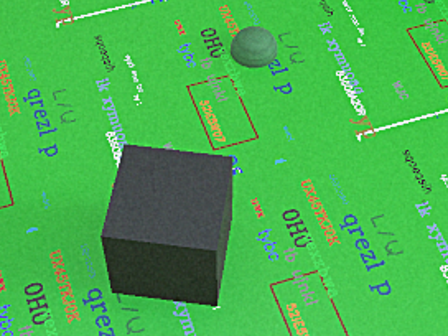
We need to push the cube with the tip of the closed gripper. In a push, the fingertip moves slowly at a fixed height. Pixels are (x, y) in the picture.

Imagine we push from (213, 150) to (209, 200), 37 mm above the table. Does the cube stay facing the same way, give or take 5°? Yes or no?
No
